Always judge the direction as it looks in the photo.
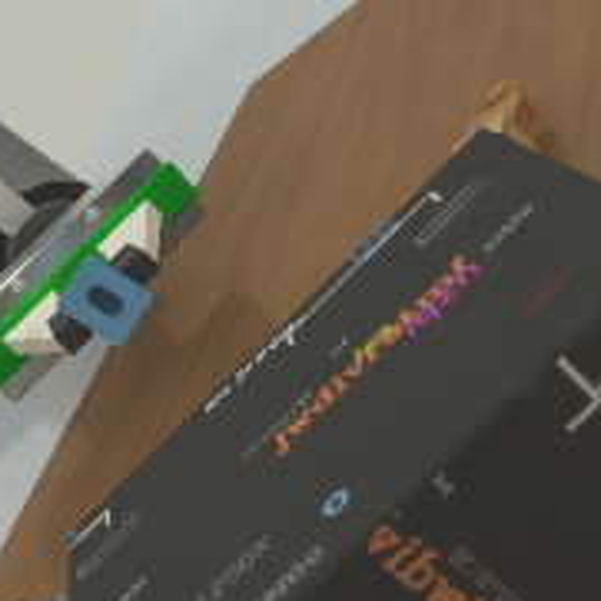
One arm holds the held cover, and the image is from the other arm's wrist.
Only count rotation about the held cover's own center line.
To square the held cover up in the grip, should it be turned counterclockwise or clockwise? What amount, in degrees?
12 deg clockwise
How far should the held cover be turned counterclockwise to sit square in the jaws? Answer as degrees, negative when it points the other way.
-12
